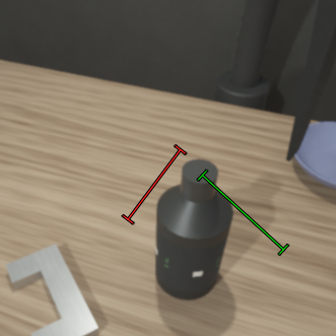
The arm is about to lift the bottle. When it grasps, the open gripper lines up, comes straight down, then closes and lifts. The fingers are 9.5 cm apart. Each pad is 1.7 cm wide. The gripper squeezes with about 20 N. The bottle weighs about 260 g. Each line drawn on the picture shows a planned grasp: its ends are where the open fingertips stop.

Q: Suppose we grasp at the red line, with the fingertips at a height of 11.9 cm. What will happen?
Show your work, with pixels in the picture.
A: Open fingertips: (128, 219) and (180, 149)
Way in: clear.
Between the pads: nothing. They close 1.2 cm to the side of it.
Answer: The fingers miss it, and close on air.
